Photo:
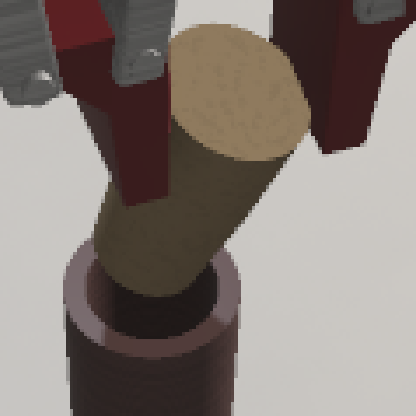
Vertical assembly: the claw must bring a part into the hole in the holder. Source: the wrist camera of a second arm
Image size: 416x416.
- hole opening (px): (152, 286)
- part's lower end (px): (147, 247)
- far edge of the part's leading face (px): (149, 200)
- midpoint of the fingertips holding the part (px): (220, 122)
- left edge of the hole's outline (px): (84, 286)
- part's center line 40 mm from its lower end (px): (229, 102)
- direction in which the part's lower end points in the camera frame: [-0.33, 0.35, 0.87]
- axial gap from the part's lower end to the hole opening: 12.7 mm
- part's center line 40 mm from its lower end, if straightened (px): (146, 69)

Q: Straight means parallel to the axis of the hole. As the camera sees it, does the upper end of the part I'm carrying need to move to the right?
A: No

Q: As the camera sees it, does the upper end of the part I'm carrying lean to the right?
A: Yes

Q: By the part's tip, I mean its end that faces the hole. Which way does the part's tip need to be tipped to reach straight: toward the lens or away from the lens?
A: Toward the lens, by 7°.
